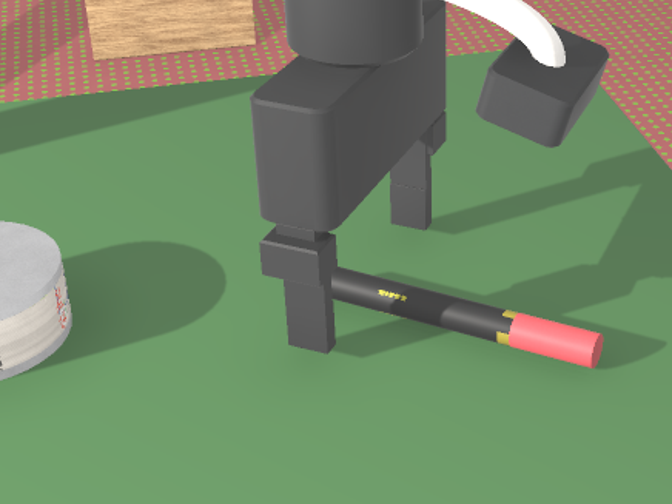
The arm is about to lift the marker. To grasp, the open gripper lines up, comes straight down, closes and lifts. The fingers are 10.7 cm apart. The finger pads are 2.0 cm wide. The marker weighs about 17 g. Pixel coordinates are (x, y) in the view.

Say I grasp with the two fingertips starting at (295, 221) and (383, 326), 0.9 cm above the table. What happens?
A finger catches its edge, and pushes it aside.
